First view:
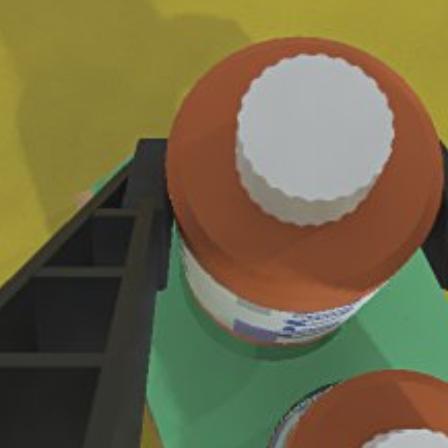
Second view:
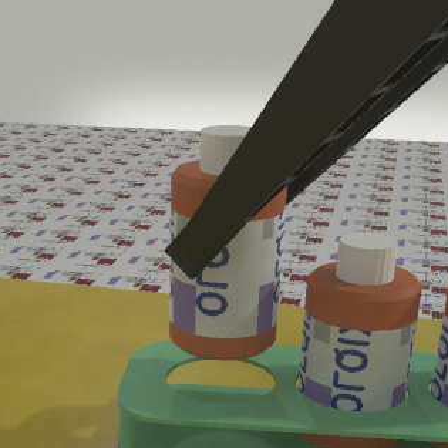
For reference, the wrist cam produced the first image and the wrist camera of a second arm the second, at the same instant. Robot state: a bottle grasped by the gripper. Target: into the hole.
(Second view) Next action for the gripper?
It's lined up and straight, so slide it straight in.
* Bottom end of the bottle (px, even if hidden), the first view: (277, 251)
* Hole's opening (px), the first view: (271, 266)
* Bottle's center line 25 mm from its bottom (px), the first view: (286, 220)
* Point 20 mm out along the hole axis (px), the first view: (278, 245)
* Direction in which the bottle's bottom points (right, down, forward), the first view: [-0.01, 0.35, 0.94]
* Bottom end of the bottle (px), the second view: (222, 340)
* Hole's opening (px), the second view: (220, 377)
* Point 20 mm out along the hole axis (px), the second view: (222, 326)
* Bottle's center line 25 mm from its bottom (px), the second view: (224, 272)
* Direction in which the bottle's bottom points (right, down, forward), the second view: [0.00, 0.88, 0.47]
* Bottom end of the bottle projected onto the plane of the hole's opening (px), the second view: (220, 377)
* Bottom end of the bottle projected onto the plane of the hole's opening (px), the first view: (272, 265)
